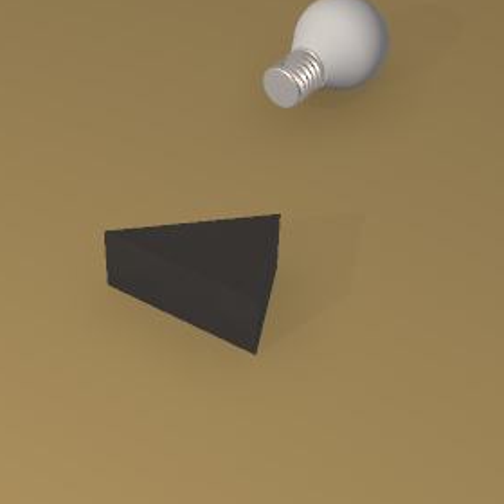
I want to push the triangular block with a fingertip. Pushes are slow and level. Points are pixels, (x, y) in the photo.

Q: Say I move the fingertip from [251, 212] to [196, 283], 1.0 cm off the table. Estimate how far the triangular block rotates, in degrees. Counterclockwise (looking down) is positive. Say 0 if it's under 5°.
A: 23
